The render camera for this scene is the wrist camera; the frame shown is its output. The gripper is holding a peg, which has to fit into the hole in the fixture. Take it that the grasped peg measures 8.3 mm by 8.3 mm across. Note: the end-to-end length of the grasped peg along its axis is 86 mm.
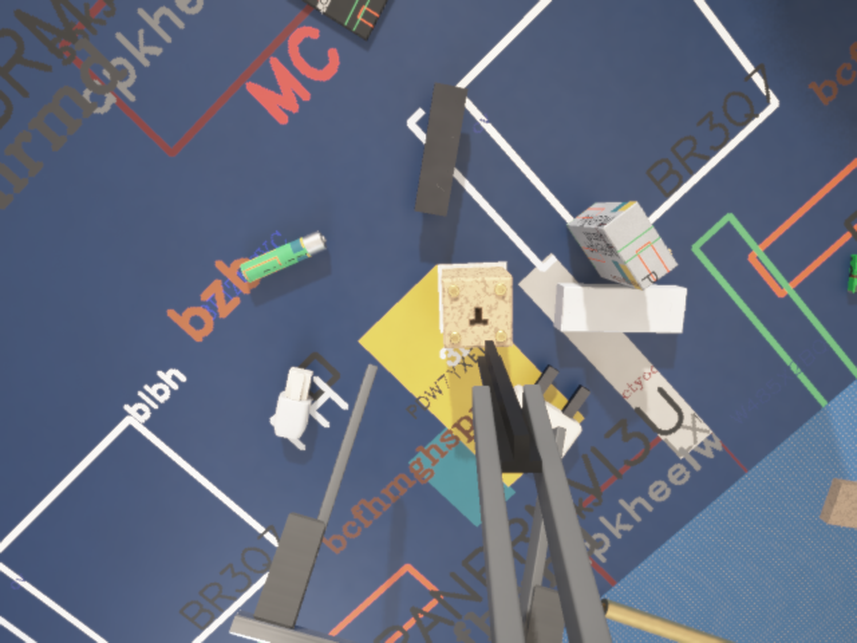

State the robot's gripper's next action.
It's lined up and straight, so push it straight in.

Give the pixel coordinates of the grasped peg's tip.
[488, 351]

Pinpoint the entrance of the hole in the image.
[478, 317]

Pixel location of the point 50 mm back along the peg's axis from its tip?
[503, 397]

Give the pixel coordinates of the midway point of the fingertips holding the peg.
[505, 402]

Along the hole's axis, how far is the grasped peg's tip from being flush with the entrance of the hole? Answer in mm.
Unclear when looking along the axis: about 40 to 67 mm. A look from the side would settle it.

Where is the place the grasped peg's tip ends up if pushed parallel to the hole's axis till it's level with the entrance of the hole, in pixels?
[478, 317]
